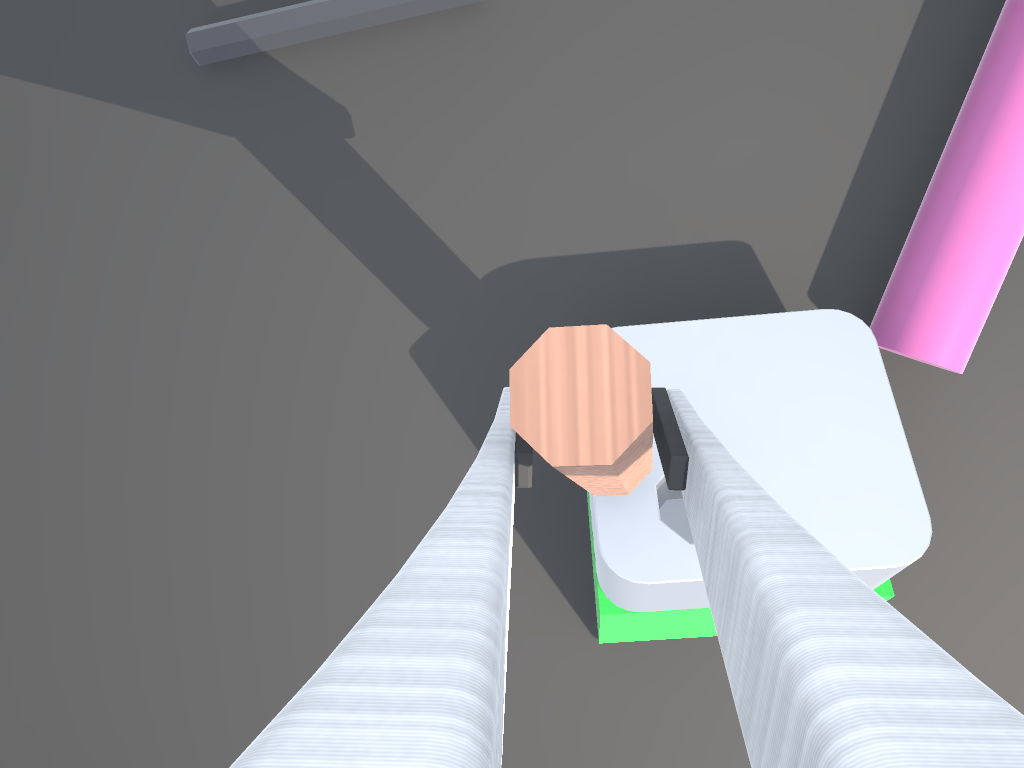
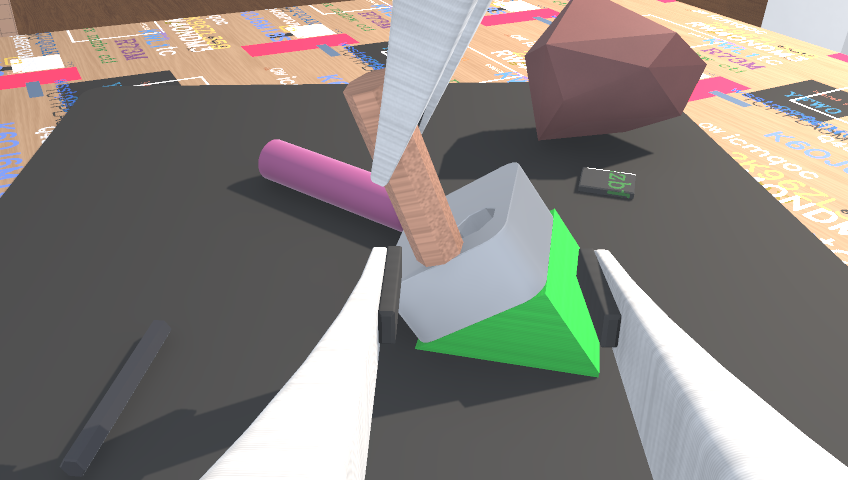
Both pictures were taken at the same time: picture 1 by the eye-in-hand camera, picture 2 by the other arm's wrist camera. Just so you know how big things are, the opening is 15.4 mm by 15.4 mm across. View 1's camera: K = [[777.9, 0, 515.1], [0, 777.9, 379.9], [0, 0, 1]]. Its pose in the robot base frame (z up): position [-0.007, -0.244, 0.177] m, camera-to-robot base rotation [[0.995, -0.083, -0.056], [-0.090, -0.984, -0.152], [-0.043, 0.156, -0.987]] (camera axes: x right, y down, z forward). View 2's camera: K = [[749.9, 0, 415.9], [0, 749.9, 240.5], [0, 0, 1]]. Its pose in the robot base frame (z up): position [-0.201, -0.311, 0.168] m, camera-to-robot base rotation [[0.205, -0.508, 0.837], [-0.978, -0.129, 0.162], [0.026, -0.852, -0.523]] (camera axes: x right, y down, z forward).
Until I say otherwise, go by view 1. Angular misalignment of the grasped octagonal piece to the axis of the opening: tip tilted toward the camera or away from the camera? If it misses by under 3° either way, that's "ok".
away
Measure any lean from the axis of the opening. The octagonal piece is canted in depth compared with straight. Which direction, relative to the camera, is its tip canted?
Away from the camera
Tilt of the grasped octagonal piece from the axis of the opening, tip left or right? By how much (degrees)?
0.6° right
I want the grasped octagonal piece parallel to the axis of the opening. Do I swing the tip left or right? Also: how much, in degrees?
0.6° left
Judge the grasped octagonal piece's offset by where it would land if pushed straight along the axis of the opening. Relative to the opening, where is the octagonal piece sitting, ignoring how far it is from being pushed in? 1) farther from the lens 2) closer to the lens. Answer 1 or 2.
1
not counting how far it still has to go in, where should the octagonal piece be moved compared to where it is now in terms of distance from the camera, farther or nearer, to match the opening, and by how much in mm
nearer, 3.8 mm
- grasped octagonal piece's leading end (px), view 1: [609, 453]
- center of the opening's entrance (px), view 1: [701, 499]
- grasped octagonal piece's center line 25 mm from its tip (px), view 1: [601, 436]
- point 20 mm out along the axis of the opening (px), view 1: [717, 457]
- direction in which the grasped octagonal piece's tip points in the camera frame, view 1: [0.17, 0.19, 0.97]
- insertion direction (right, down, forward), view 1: [0.09, 0.46, 0.89]
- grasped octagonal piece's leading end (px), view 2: [440, 251]
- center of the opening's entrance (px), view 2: [474, 222]
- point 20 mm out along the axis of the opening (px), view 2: [441, 175]
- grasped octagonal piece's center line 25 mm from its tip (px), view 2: [413, 187]
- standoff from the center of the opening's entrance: 2.4 mm
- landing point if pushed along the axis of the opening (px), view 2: [444, 256]
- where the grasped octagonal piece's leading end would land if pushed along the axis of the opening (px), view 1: [609, 458]
